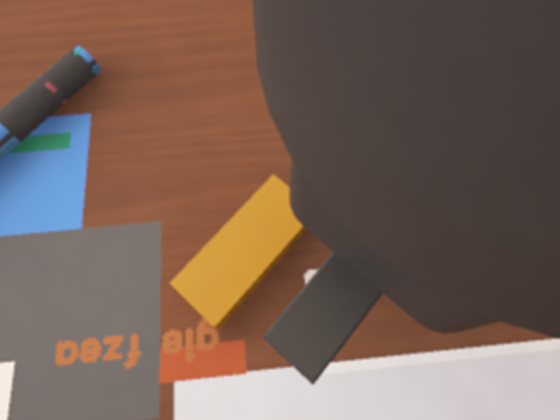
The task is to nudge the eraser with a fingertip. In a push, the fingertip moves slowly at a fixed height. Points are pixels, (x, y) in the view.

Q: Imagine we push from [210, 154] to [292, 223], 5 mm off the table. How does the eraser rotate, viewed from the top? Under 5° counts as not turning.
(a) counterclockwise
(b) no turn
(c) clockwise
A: c
